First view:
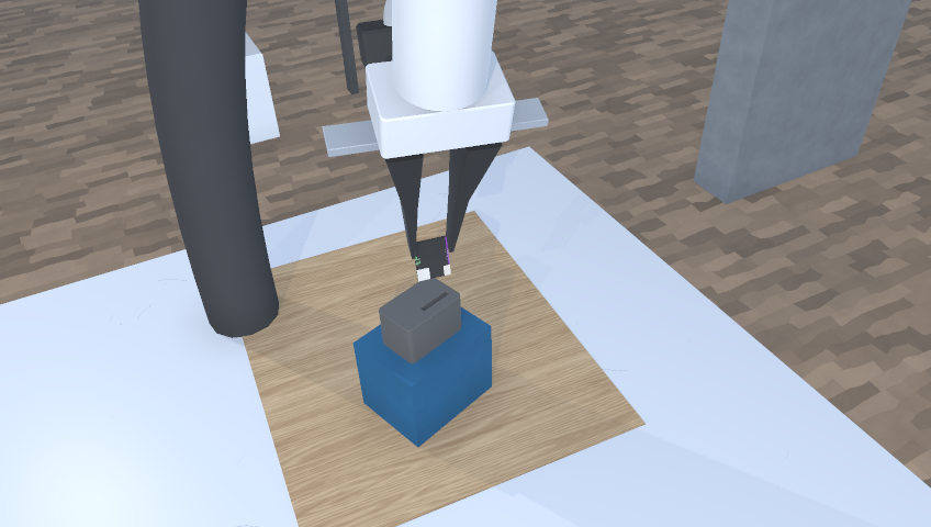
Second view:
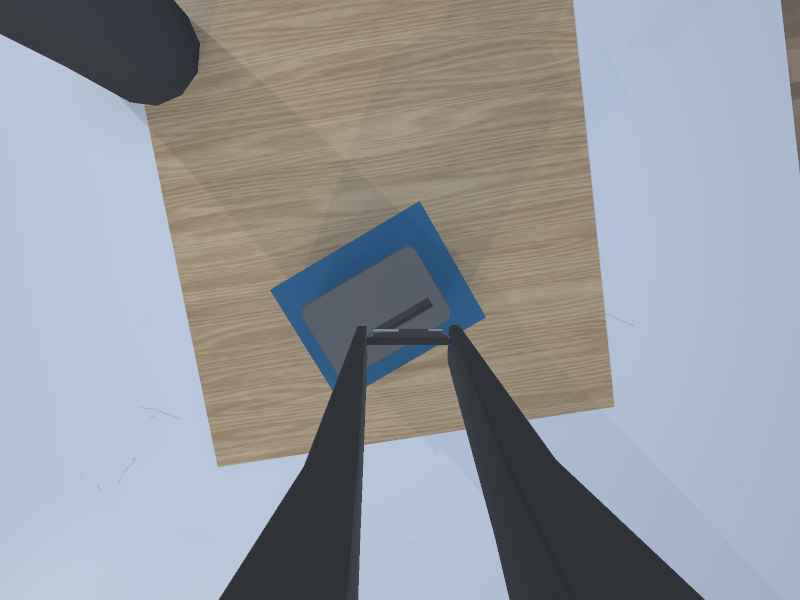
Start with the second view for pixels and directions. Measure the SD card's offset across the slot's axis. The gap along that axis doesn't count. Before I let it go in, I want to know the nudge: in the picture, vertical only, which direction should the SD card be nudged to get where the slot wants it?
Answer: Up
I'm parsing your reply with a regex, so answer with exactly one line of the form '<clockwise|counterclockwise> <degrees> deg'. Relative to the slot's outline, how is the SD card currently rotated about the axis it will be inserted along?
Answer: clockwise 30.3 deg
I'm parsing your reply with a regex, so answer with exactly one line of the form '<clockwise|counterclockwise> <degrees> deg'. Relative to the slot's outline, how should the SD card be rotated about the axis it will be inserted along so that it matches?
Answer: counterclockwise 30.3 deg
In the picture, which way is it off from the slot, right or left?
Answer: right
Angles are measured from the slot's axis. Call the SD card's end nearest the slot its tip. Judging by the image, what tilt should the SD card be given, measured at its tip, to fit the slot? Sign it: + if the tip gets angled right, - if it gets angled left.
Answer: -1.9°
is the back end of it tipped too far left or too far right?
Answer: left
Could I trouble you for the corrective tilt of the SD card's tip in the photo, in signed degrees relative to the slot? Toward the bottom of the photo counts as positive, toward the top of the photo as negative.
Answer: -5.9°
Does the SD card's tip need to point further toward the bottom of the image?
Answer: No
